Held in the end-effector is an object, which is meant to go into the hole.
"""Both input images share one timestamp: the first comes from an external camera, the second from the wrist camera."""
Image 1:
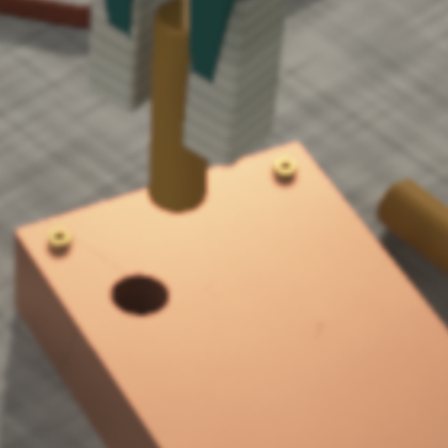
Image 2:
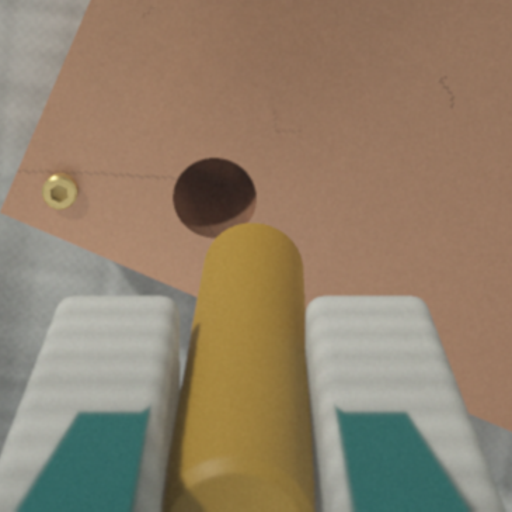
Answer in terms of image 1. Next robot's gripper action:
Shift the object 5 mm left and 1 mm away from the camera. Then push it straight in.
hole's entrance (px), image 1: (139, 295)
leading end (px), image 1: (177, 196)
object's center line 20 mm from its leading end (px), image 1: (182, 96)
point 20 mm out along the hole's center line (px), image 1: (144, 203)
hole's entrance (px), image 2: (214, 198)
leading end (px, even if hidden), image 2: (253, 268)
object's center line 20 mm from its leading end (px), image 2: (245, 387)
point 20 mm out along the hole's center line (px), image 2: (205, 275)
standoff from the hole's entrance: 23 mm
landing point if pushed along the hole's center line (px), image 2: (254, 180)
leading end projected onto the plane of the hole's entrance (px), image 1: (170, 301)
